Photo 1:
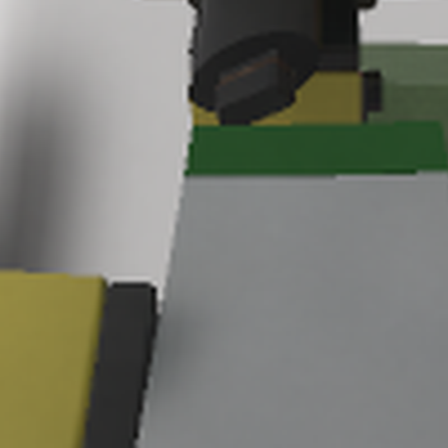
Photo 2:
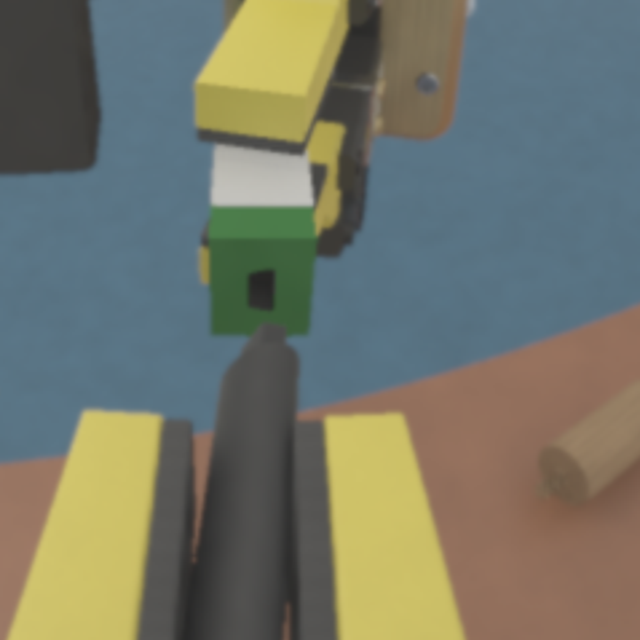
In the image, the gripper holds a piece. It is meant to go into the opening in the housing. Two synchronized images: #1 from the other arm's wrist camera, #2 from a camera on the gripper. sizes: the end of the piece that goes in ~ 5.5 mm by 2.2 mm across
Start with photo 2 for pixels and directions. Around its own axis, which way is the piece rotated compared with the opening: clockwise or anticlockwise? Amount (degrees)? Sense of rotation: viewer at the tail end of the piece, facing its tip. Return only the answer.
27° clockwise
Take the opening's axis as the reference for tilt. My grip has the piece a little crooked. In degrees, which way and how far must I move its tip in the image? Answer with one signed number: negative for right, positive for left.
4°
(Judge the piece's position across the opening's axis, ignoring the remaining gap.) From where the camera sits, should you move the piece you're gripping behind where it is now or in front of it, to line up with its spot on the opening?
Behind
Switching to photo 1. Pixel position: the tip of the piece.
[251, 109]
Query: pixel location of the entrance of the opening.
[317, 202]
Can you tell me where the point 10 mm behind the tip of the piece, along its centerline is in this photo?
[256, 36]
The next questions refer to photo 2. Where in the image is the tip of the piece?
[262, 339]
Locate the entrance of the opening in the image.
[261, 290]
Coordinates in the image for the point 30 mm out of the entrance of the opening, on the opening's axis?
[261, 533]
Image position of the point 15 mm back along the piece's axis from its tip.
[249, 470]
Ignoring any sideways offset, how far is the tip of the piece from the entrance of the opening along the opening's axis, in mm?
11.6 mm
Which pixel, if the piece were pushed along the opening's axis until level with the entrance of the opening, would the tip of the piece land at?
[261, 259]
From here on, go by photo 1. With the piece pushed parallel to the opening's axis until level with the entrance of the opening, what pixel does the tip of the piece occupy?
[243, 201]
